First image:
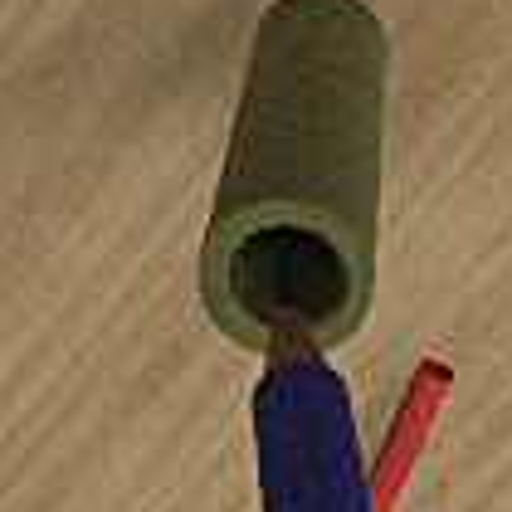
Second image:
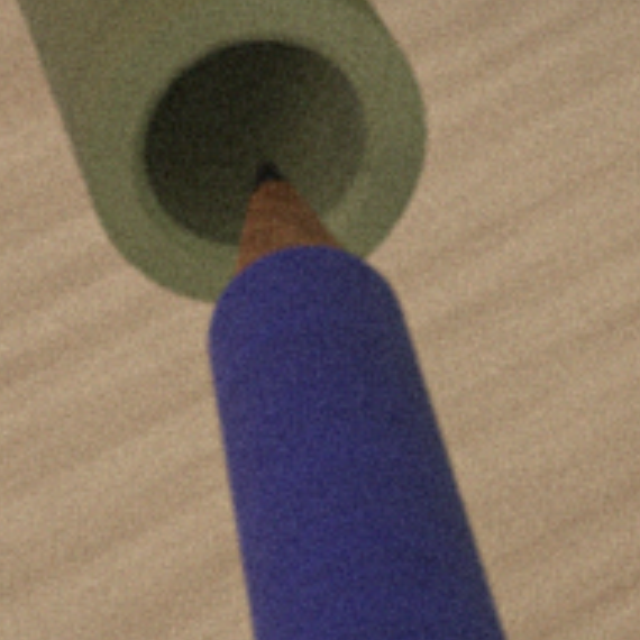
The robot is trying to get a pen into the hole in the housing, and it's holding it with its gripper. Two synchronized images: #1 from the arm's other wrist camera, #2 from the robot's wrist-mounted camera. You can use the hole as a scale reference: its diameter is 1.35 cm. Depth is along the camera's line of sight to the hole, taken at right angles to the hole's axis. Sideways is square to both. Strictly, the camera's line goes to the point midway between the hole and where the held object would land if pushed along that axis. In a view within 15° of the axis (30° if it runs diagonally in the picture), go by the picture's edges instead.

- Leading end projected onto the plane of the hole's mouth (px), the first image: (284, 280)
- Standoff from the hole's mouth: 2.3 mm
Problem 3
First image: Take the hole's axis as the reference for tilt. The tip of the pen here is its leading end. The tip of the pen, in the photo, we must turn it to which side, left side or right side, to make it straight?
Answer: right
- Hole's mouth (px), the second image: (258, 150)
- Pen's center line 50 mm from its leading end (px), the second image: (365, 584)
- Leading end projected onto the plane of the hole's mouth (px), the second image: (258, 152)
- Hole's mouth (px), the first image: (285, 281)
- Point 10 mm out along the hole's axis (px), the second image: (296, 224)
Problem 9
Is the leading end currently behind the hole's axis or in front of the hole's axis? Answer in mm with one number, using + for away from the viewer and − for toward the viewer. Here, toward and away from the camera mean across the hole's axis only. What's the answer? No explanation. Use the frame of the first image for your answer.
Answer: -0.1
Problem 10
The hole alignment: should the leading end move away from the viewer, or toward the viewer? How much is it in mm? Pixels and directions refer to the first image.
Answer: Away, 0.1 mm
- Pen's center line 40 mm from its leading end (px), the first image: (313, 490)
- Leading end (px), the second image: (266, 168)
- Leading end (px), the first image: (283, 289)
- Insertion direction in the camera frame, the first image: [0.18, -0.56, 0.81]
